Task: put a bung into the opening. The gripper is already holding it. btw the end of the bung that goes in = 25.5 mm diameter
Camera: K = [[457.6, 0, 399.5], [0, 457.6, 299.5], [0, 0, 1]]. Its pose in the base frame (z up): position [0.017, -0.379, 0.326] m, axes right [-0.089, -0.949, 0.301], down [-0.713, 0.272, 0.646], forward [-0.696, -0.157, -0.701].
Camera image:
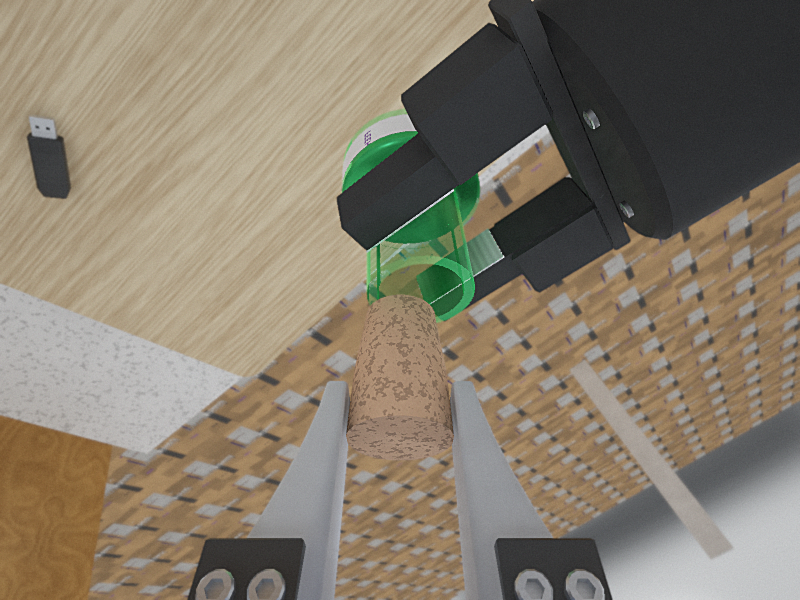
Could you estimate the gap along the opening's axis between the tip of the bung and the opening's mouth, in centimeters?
0.3
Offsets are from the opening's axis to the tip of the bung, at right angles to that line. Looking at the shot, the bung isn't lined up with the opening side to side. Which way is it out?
Left
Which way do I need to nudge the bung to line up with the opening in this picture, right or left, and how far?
Right, 7 mm
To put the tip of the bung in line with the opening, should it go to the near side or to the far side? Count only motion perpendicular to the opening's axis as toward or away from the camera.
near side
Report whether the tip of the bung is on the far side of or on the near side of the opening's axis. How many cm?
0.6 cm to the far side
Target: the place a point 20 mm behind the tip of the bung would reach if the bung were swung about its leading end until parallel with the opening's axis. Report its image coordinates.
(404, 374)
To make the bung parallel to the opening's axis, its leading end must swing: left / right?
left
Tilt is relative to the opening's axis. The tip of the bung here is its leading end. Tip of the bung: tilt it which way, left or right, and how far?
3° to the left
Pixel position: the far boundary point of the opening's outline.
(422, 319)
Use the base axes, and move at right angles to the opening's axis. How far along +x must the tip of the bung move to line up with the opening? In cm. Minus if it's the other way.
0.6
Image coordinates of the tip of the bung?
(400, 316)
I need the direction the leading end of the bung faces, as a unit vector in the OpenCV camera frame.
[0.01, -0.76, 0.65]
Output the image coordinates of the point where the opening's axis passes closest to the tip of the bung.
(421, 302)
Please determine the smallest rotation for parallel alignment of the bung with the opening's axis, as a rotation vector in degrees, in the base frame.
[3, -1, 1]
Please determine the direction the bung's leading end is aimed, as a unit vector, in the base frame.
[0.09, -0.31, -0.94]
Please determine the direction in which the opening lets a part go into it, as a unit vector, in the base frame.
[0.12, -0.26, -0.96]
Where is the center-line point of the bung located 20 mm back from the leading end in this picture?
(400, 373)
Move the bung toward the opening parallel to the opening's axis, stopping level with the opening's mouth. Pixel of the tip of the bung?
(400, 308)
